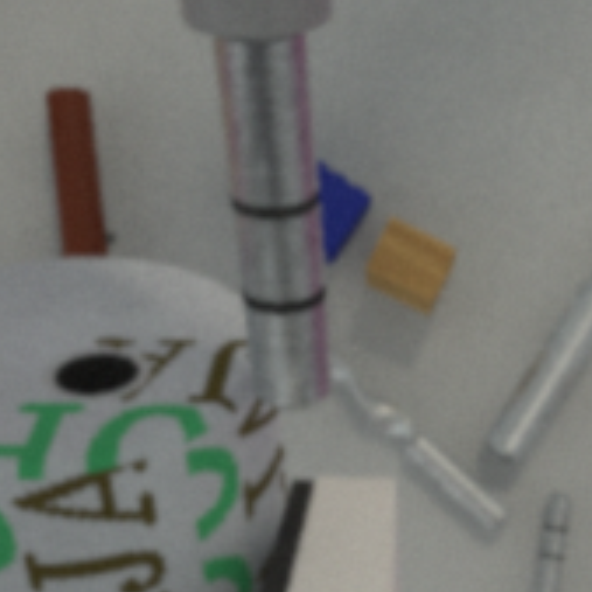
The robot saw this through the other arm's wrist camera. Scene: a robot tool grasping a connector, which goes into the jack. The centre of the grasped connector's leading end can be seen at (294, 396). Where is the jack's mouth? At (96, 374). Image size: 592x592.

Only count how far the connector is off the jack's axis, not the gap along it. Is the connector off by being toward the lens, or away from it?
Toward the lens, 7.0 mm.
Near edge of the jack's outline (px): (97, 395)
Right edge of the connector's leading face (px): (321, 393)
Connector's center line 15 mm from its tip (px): (277, 220)
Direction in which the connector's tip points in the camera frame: [-0.02, 0.77, 0.63]
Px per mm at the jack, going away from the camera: 6.2

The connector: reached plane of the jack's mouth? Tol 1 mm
Yes
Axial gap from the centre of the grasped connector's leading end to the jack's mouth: 0.2 mm
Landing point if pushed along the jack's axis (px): (294, 397)
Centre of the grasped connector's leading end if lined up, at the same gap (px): (96, 372)
